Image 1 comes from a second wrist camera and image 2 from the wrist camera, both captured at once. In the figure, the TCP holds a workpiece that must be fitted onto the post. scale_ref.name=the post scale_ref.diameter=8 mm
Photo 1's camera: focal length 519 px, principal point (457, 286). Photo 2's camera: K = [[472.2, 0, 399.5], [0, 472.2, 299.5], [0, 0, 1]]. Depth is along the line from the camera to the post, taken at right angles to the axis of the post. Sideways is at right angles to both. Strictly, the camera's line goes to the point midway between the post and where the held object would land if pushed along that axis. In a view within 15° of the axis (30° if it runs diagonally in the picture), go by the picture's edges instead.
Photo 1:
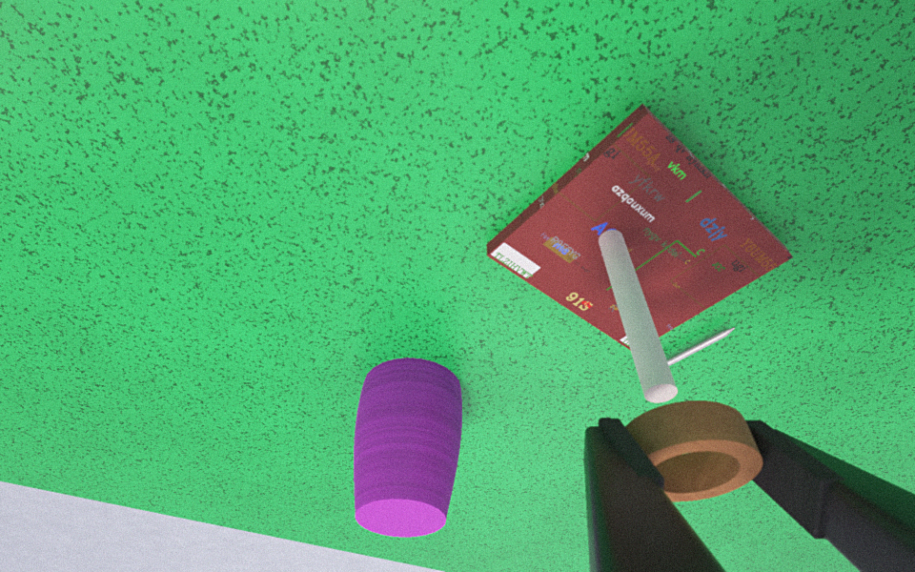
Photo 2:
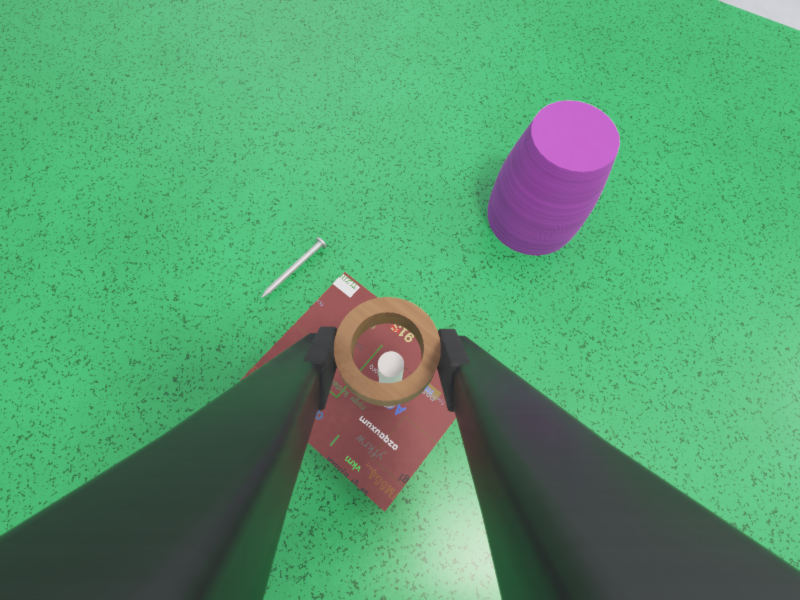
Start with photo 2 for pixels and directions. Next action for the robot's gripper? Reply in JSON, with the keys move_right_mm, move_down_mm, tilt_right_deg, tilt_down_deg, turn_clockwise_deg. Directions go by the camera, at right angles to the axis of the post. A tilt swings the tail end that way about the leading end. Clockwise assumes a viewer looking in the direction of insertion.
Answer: {"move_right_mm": 1.2, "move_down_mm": -0.4, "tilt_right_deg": 0, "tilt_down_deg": 0, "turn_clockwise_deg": 0}
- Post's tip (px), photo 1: (660, 393)
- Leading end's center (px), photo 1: (680, 434)
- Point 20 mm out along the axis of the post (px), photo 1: (685, 468)
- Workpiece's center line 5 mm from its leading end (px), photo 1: (686, 454)
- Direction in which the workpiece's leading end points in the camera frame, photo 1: [0.01, -0.69, 0.73]
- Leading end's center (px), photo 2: (387, 355)
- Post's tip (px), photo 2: (391, 364)
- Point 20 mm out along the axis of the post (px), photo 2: (392, 346)
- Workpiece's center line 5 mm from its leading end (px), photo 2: (387, 351)
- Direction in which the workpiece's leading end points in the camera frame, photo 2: [-0.03, 0.36, 0.93]
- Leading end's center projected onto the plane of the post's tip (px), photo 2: (387, 365)
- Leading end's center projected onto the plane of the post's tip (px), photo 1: (666, 392)
